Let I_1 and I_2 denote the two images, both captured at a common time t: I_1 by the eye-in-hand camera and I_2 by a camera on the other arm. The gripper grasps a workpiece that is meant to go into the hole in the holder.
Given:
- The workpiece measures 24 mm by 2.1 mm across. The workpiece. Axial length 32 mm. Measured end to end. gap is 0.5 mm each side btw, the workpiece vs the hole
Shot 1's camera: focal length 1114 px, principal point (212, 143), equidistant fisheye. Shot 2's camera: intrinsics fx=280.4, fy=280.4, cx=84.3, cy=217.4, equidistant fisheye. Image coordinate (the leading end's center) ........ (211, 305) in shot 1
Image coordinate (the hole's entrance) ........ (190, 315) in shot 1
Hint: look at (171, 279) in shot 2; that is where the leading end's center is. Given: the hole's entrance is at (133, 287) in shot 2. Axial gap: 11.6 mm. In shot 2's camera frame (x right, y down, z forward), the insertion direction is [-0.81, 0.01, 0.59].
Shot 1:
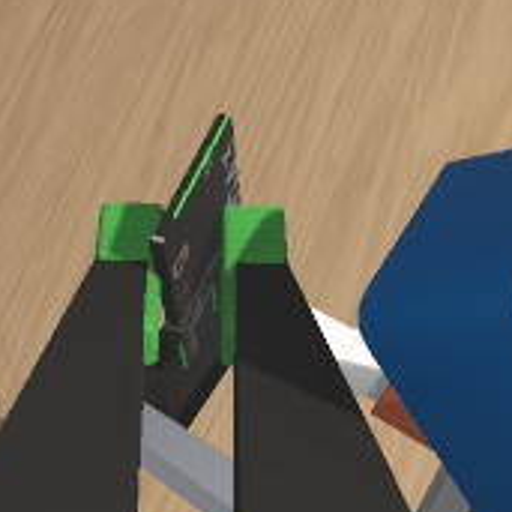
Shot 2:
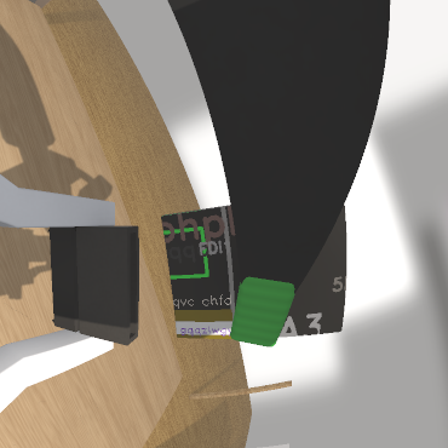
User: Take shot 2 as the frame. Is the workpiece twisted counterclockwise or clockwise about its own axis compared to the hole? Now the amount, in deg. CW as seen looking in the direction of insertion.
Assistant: Counterclockwise, 6°
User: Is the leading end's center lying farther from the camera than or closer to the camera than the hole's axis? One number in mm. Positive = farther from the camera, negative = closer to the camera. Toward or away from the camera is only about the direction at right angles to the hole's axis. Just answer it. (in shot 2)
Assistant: -8.1
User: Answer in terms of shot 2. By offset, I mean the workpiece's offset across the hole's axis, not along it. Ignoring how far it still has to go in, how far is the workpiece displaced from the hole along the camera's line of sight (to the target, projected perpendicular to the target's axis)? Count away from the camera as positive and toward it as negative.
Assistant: -8.1 mm
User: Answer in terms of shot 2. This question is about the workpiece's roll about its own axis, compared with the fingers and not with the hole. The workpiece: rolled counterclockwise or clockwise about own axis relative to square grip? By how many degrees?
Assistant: Clockwise, 22°
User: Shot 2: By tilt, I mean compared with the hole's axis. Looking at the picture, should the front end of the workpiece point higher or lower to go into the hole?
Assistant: higher
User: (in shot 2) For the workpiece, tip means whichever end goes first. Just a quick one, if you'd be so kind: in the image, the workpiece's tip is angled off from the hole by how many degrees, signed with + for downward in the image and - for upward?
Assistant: +7°
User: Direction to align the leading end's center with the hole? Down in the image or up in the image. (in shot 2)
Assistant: Down
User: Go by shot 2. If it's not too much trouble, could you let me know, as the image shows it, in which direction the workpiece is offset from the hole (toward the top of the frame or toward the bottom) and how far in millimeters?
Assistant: Toward the top of the frame, 2.5 mm
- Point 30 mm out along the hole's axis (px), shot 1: (181, 189)
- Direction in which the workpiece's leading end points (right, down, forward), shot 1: [0.08, 0.66, 0.74]
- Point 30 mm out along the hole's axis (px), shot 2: (268, 298)
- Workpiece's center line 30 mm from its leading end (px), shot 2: (335, 264)
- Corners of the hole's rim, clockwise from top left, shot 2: (129, 233), (136, 232), (135, 333), (129, 338)
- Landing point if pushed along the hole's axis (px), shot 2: (118, 273)
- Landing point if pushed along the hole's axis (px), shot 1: (213, 349)
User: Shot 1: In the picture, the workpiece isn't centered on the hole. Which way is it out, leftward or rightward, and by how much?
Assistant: Rightward, 3.6 mm
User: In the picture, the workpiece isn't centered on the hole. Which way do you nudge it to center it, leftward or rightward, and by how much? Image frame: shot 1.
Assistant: Leftward, 3.6 mm
